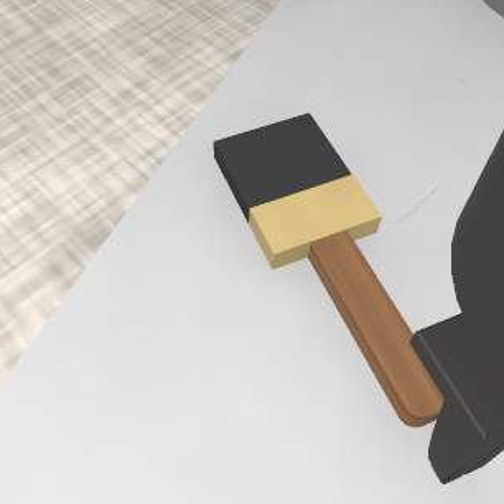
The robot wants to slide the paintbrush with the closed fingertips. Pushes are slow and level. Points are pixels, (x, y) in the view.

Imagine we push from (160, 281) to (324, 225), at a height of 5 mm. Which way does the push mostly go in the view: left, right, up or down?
right

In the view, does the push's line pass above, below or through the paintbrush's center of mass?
Through it

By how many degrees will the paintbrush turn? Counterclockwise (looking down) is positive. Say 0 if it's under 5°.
0
